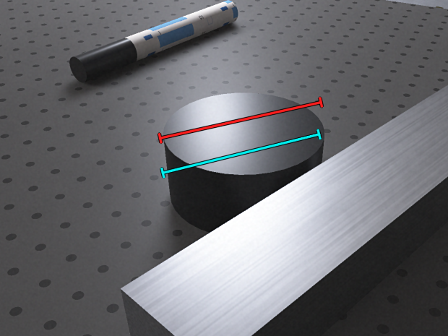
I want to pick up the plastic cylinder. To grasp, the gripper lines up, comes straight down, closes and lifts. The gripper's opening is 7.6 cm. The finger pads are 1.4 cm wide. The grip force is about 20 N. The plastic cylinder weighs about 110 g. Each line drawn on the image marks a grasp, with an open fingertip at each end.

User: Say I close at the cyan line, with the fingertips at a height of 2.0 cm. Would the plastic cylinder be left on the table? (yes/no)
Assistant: no
